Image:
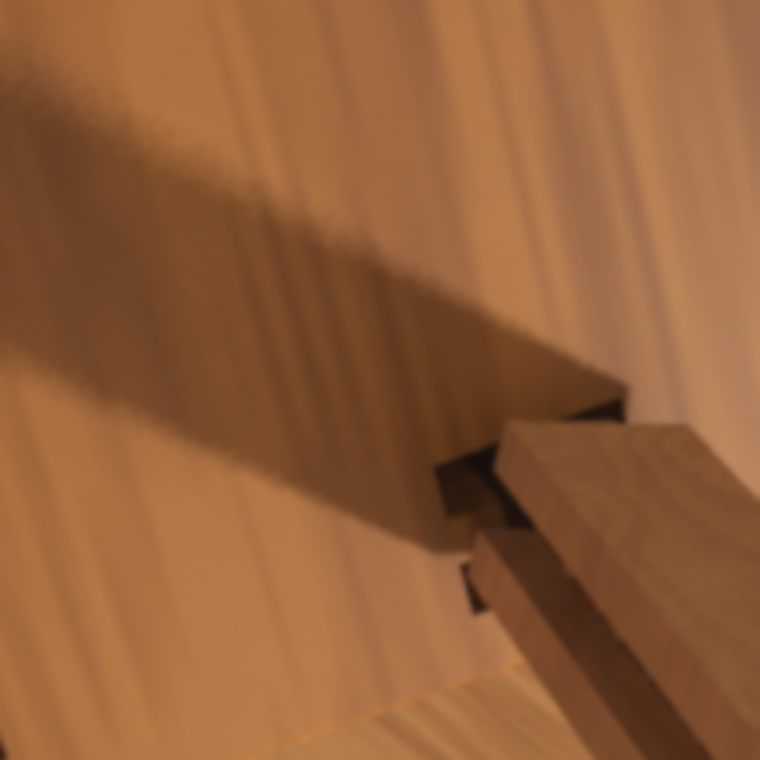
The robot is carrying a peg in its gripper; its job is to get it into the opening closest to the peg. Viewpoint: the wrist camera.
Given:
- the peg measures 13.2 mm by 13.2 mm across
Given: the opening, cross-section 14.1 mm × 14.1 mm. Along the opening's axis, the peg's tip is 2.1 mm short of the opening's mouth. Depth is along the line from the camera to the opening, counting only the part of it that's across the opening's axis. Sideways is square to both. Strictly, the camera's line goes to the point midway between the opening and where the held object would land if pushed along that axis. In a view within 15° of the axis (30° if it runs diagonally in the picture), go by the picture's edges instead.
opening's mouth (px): (545, 509)
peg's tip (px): (575, 501)
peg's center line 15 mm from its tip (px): (656, 602)
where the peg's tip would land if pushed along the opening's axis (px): (563, 489)
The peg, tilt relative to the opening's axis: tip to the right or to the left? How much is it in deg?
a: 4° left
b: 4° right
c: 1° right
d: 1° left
b
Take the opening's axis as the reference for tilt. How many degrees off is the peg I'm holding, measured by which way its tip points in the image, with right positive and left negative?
4°
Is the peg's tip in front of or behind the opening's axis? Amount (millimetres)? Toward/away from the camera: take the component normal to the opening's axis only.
in front, 0.4 mm
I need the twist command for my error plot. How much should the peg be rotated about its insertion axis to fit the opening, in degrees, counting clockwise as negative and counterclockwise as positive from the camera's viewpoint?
24°
